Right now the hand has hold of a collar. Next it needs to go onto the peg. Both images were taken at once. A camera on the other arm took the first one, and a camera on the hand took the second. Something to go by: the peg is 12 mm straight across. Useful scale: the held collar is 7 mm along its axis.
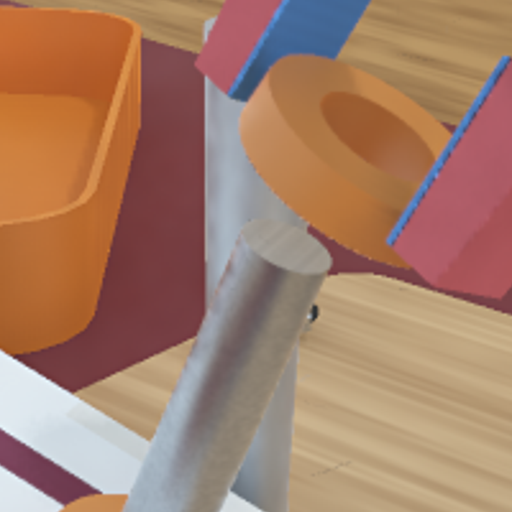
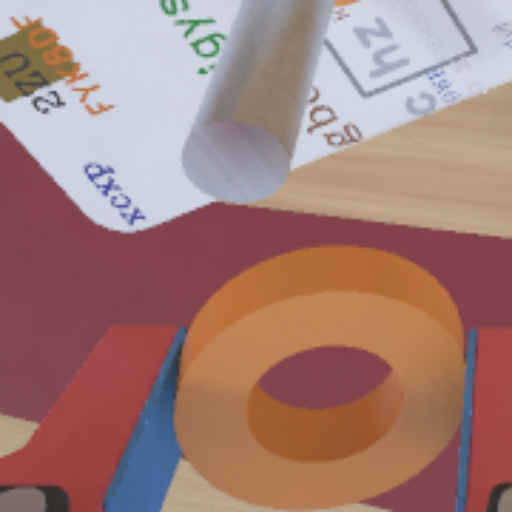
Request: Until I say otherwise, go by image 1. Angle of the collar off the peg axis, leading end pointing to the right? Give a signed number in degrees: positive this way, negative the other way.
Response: -10

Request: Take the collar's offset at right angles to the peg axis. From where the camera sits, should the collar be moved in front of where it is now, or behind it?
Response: behind

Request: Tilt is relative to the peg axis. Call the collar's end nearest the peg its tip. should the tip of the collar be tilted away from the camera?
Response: no

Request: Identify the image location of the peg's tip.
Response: (286, 245)

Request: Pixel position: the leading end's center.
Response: (347, 181)

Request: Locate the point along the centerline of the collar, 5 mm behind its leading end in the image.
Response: (370, 148)

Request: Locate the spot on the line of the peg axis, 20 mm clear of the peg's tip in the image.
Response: (346, 109)

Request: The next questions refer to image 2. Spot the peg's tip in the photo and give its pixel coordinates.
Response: (235, 162)

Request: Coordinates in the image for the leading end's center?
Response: (325, 353)

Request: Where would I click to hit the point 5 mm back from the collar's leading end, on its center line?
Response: (325, 390)

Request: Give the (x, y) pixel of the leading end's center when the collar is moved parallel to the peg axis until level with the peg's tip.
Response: (350, 228)

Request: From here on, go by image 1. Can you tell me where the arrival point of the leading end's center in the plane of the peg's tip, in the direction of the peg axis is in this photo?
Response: (289, 312)

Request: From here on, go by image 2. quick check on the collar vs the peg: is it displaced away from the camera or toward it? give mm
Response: away from the camera, 6.5 mm

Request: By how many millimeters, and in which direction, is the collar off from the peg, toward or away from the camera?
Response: 6.5 mm away from the camera
